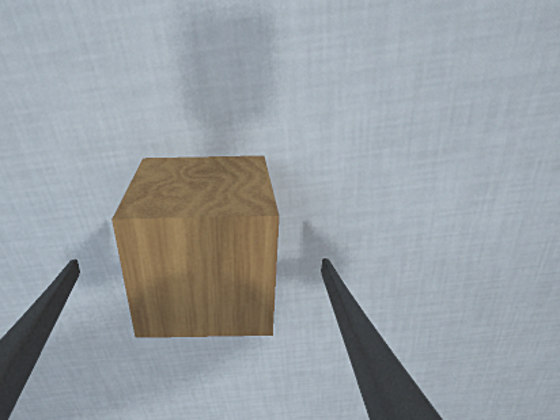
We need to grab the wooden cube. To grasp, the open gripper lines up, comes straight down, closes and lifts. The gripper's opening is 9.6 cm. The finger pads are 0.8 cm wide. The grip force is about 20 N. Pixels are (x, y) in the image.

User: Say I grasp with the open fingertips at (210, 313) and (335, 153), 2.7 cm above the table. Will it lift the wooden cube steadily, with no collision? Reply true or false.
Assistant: false
